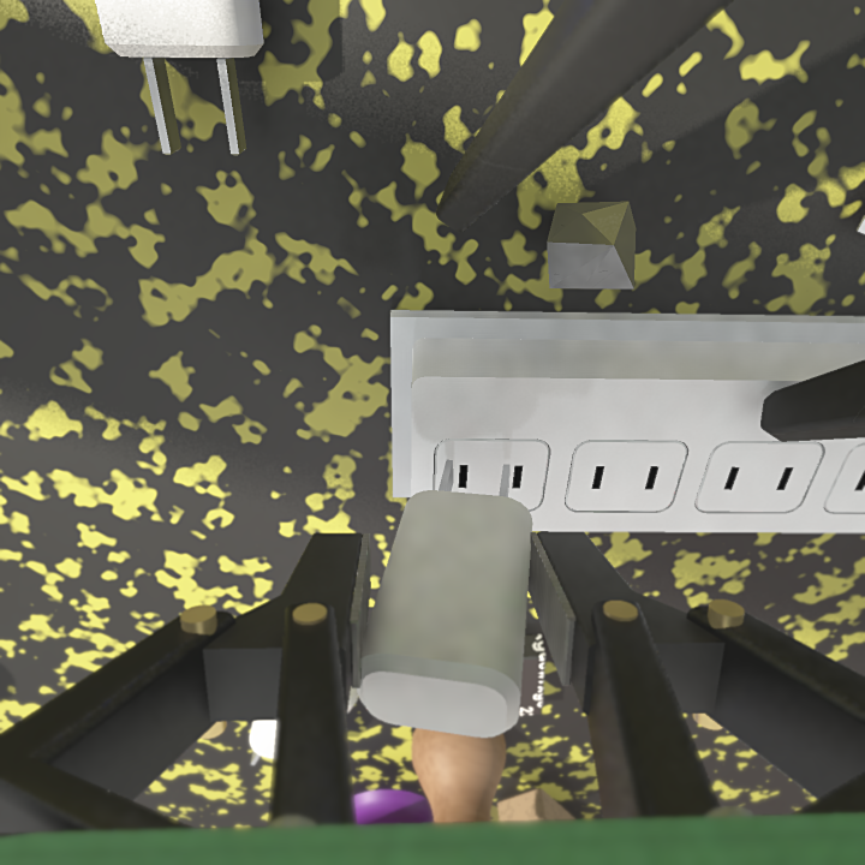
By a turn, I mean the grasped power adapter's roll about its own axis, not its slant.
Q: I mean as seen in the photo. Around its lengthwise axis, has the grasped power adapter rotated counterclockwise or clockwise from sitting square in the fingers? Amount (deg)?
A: counterclockwise, 4 degrees
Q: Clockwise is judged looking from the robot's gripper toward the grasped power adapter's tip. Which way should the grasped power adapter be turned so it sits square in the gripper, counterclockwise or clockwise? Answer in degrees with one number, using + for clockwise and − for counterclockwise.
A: 4
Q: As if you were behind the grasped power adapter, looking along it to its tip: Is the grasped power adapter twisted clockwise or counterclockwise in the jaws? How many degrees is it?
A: counterclockwise, 4 degrees
